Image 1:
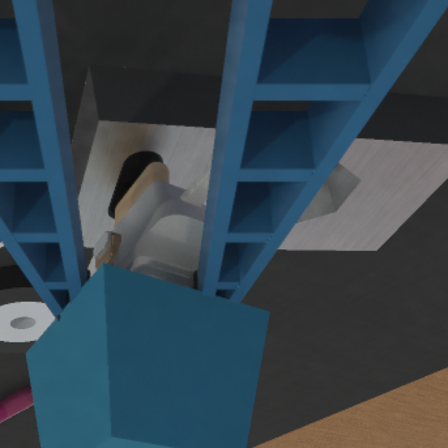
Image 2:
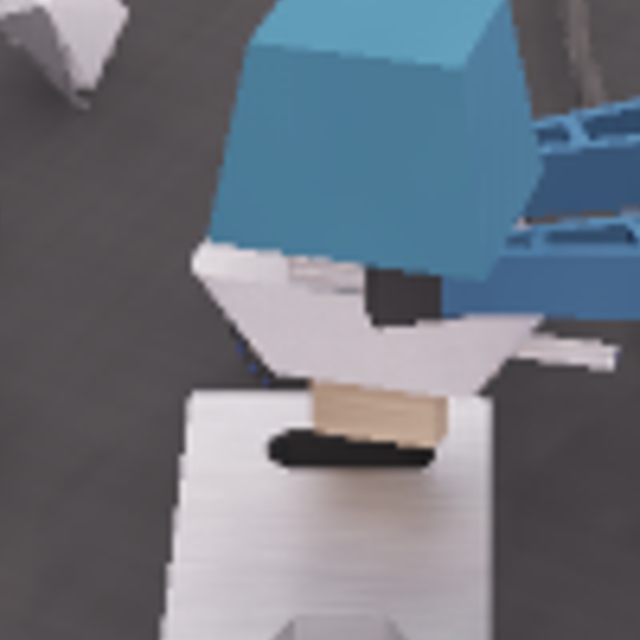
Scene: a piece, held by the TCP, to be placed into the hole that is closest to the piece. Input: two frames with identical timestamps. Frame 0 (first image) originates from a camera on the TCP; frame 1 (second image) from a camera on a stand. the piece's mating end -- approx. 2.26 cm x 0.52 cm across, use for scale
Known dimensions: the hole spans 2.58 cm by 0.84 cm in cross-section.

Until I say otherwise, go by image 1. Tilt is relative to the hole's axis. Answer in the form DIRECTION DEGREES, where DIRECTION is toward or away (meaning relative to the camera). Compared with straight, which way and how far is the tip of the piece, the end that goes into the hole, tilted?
away 3

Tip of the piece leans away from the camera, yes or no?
Yes

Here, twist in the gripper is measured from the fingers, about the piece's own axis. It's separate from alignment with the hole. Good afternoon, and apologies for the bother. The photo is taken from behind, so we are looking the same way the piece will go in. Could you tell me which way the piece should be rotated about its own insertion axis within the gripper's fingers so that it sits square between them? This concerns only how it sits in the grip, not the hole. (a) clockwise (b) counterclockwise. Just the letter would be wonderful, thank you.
b

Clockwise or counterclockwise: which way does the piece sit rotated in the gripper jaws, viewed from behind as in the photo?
Clockwise

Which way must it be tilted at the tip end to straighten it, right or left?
left

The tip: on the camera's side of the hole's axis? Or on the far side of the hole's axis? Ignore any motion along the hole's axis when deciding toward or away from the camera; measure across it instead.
Camera's side

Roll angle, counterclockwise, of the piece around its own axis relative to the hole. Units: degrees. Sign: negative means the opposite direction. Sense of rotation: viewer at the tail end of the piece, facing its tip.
-14

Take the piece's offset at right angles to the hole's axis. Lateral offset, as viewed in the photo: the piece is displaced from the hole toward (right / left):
Right

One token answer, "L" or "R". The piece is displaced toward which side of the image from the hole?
R
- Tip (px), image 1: [140, 189]
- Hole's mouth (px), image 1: [134, 188]
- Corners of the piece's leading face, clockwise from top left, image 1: [152, 159], [170, 166], [130, 215], [113, 210]
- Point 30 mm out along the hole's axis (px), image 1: [153, 289]
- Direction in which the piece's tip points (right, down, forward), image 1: [0.00, -0.91, 0.41]
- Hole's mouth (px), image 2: [351, 449]
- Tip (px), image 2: [378, 432]
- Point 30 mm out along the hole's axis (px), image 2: [351, 302]
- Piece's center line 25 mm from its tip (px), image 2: [378, 295]
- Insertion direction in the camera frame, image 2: [-0.05, 0.79, 0.61]
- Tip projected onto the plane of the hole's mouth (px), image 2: [378, 450]
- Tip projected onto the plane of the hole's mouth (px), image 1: [138, 177]
